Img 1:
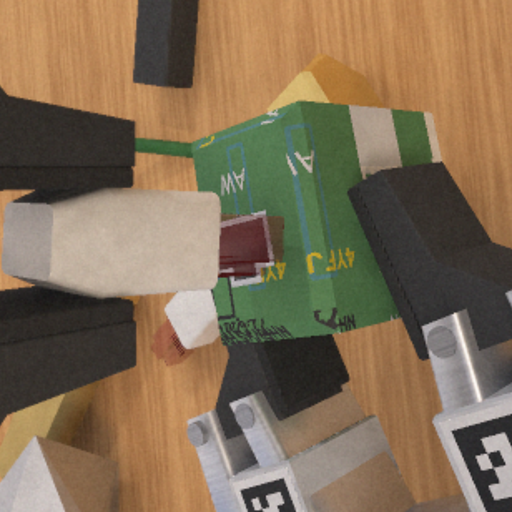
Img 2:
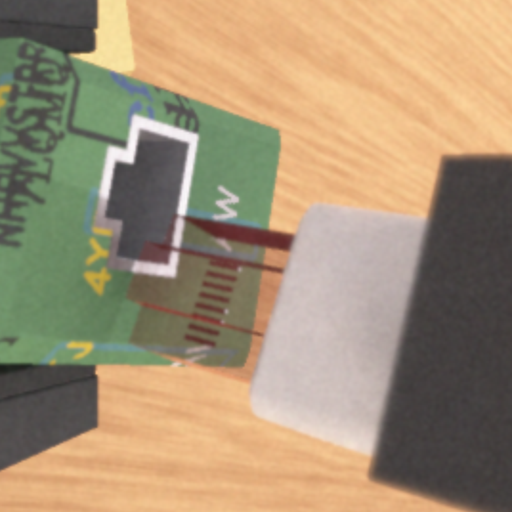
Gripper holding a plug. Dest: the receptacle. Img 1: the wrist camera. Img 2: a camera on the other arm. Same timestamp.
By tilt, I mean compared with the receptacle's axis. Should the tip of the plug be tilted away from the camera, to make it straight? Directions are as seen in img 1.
No
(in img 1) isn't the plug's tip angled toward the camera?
no
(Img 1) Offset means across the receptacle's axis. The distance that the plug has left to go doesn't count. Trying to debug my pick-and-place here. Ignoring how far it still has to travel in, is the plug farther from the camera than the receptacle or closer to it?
Closer
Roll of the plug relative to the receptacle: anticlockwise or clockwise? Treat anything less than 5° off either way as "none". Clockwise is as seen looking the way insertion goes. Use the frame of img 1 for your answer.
clockwise
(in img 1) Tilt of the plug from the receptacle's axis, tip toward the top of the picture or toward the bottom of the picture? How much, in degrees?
down, 3.1°
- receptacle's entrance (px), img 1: (240, 244)
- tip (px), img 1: (256, 236)
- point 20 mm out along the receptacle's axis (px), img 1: (141, 254)
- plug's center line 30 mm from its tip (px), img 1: (90, 239)
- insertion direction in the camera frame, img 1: [0.69, 0.01, 0.72]
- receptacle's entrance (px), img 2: (154, 197)
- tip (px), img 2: (172, 287)
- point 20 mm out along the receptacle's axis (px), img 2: (333, 217)
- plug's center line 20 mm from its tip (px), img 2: (370, 334)
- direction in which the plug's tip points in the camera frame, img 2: [-0.78, -0.06, 0.62]
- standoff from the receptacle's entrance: 3.9 mm
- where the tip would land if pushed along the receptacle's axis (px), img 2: (141, 281)
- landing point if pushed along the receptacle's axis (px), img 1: (273, 235)
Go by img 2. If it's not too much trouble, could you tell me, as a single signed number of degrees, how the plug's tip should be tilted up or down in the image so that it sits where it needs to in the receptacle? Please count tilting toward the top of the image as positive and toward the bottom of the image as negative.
-1.8°
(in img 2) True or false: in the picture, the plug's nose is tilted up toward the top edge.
True
